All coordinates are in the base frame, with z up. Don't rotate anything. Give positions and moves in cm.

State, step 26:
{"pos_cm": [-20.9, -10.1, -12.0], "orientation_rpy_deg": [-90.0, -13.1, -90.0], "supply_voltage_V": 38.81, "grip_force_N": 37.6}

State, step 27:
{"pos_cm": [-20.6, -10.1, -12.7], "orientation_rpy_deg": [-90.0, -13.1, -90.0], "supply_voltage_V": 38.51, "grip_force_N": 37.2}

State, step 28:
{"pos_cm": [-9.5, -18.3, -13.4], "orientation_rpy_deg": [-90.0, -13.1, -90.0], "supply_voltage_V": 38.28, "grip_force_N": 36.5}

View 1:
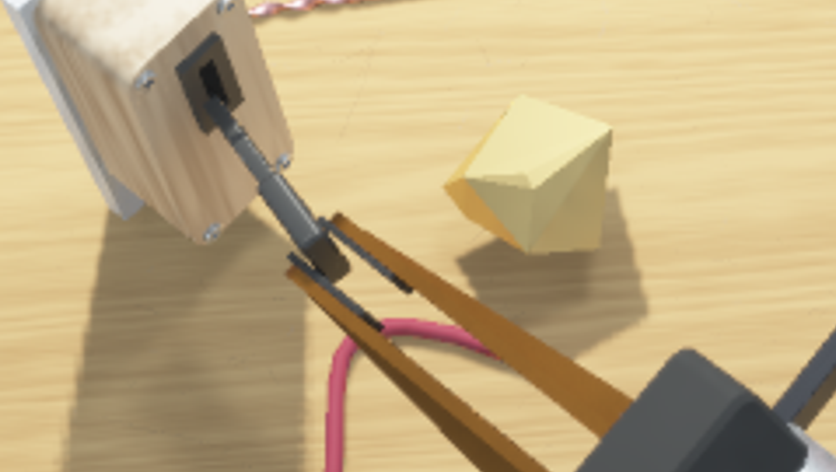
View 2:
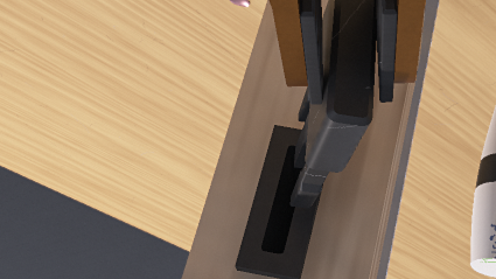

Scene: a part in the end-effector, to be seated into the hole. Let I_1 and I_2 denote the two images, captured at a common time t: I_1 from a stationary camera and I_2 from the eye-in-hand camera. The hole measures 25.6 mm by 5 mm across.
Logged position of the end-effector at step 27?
[-20.6, -10.1, -12.7]

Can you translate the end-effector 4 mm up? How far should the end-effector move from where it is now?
[0.0, 0.0, 0.4]
